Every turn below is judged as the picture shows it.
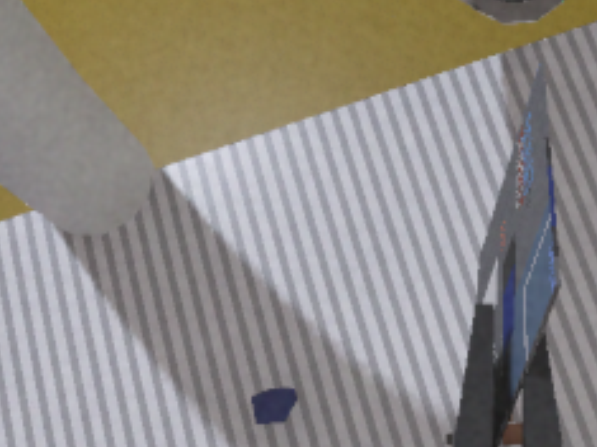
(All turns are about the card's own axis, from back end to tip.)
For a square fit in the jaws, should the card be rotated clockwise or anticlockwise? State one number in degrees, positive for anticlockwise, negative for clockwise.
16
